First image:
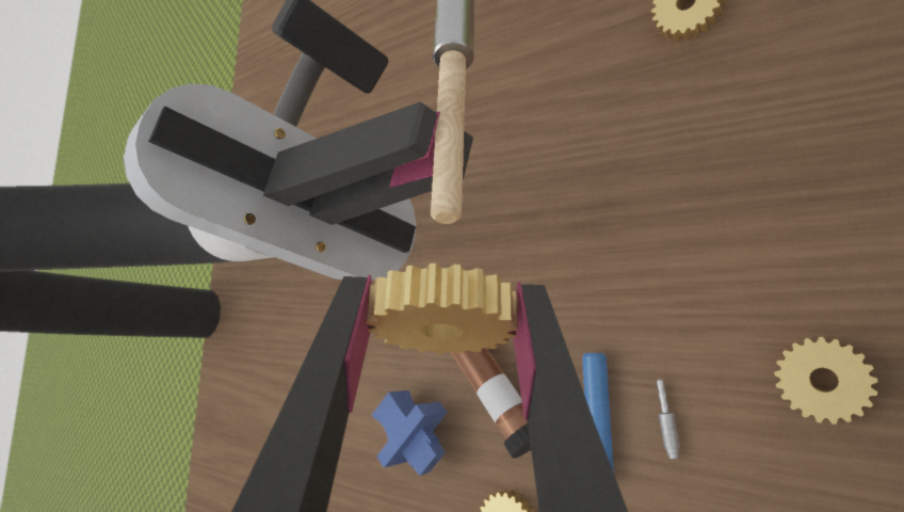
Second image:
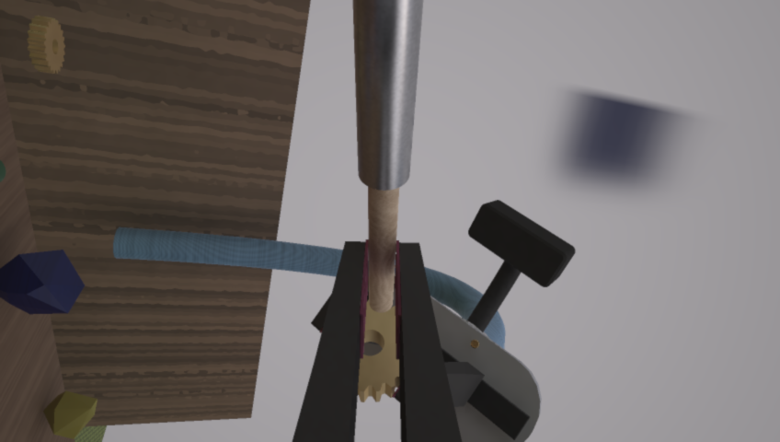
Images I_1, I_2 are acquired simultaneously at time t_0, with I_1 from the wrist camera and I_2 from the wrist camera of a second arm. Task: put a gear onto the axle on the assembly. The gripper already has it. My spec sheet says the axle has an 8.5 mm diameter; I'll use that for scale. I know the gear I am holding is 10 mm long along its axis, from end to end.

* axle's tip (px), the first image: (445,218)
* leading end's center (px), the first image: (443,296)
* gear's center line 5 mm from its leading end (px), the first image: (442,313)
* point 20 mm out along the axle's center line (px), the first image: (442,285)
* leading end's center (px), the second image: (370,342)
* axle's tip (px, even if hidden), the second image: (380,304)
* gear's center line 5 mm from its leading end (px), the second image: (370,348)
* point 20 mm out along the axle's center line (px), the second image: (380,332)
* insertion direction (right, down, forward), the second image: [0.03, -0.68, -0.73]
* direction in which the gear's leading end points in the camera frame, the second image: [0.03, -0.68, -0.73]
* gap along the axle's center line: 20.7 mm
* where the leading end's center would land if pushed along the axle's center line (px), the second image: (369,313)
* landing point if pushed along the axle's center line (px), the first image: (446,228)
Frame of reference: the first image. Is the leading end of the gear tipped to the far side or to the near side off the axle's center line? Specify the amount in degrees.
0°
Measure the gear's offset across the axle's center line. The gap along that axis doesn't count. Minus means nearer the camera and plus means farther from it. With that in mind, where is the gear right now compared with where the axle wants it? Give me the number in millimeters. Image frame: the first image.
+5.6 mm
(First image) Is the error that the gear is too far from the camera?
Yes
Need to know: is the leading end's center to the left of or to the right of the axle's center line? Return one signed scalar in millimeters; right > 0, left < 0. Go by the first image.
+0.2
